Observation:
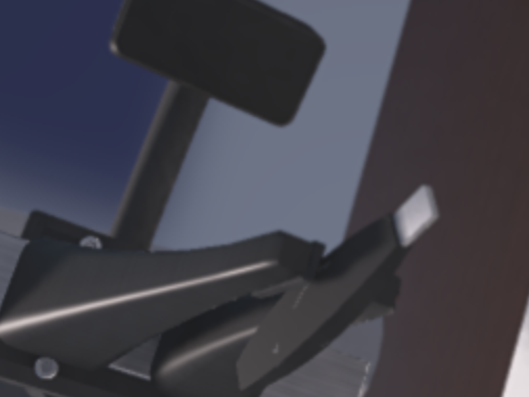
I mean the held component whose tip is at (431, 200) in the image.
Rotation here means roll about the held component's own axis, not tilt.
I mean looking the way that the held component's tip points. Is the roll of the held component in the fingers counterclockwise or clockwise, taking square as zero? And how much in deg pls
Clockwise, 18 degrees
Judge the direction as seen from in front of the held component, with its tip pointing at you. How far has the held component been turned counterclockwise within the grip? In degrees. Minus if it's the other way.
18
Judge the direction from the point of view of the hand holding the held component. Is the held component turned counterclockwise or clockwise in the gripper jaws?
Clockwise
